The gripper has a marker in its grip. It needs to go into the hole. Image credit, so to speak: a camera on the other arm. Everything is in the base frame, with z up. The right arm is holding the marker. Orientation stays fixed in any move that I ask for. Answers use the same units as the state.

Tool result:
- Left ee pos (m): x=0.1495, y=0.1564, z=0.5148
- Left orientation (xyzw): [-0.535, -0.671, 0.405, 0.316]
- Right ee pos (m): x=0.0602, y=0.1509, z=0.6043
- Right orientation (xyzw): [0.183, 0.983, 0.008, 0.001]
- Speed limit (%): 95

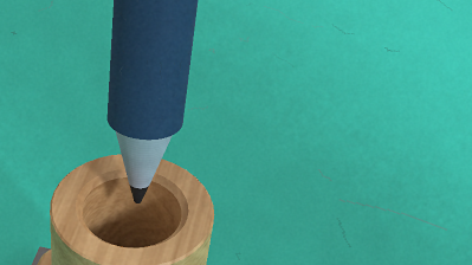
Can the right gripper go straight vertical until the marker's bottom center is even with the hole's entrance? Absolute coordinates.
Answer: x=0.0602, y=0.1509, z=0.6041
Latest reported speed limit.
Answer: 95%
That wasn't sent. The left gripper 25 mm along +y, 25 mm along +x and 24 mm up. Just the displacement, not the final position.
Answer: x=0.0250, y=0.0250, z=0.0240
